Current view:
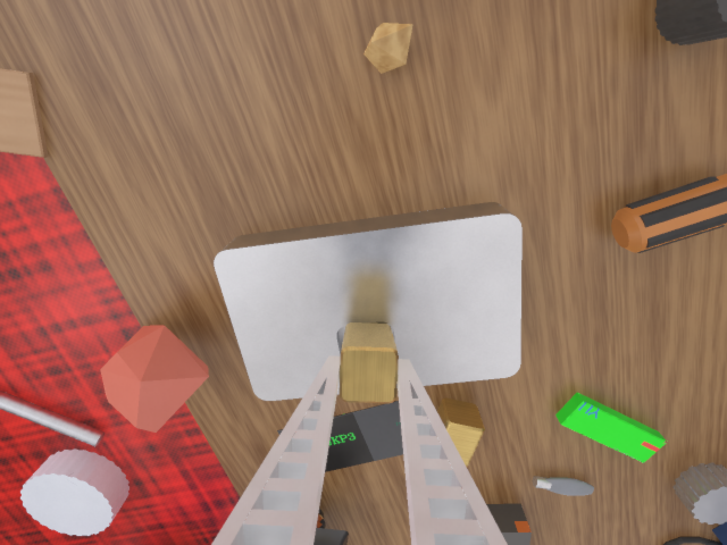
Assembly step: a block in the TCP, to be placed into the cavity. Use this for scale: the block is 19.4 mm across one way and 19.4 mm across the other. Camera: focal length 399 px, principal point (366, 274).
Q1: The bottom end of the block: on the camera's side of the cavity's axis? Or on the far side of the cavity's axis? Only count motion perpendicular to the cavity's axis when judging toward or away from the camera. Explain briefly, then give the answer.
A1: Tip at (367, 344), cavity at (367, 348)
Gap along the axis ≈ 2.8 mm
Pushed straight in, it lands at (367, 341)
Its miss has a component of 6.9 px towards the camera
Scale that way ≈ 1.97 px/mm
Offset = 6.9 / 1.97 = 3.5 mm
Answer: Camera's side
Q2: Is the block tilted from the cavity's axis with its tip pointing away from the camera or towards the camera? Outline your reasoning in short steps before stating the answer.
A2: If it were straight, the block would be seen about 33° from end-on
It's seen about 16° from end-on
Its tail end leans 33 - 16 = 17° towards the camera, so its tip points away from the camera
Answer: Away
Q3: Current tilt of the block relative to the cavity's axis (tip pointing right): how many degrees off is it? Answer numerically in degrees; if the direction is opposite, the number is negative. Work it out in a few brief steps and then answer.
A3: Tip at (367, 344)
30 mm back along its center line: (368, 369)
If it were straight, that would be at (365, 391)
The difference has a component of 1.8 px right
At about 2.85 px/mm, that's 1.8 / 2.85 = 0.6 mm
Its tail end leans asin(0.6 / 30) = 1° that way, so its tip points left
Answer: -1
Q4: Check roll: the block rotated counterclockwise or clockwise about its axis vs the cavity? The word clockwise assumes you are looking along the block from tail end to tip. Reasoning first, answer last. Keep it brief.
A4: Across its tip, its midline runs from (347, 344) to (388, 345)
Matched to the cavity, that would run from (347, 347) to (388, 342)
So it's rolled about 10° clockwise
Answer: Clockwise
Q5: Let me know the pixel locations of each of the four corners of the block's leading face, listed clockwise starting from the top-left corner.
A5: (347, 323), (389, 325), (387, 365), (346, 364)
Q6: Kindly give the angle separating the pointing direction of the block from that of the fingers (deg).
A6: 11
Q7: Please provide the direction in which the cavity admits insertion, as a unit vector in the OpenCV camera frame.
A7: [0.02, -0.39, 0.92]
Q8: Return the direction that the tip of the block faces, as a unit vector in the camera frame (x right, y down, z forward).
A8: [-0.01, -0.11, 0.99]
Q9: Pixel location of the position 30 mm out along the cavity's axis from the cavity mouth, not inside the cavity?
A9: (365, 394)
